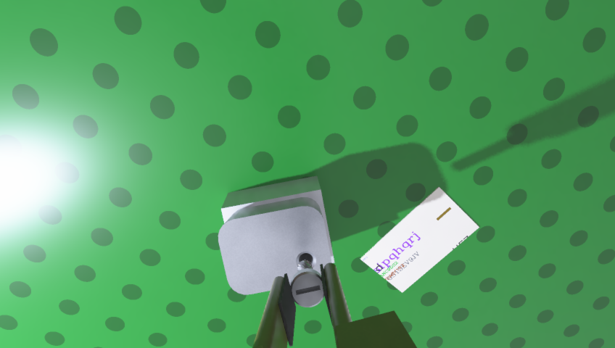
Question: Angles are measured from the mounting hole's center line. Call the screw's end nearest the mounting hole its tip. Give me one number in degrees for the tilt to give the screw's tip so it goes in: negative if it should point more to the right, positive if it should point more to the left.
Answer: -2°

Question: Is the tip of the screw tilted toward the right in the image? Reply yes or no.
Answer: no

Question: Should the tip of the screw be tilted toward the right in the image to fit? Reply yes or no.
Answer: yes

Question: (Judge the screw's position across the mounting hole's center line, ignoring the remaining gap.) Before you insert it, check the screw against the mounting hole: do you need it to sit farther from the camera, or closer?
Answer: Farther

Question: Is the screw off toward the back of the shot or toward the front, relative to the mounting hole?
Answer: Toward the front

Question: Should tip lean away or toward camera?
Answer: toward
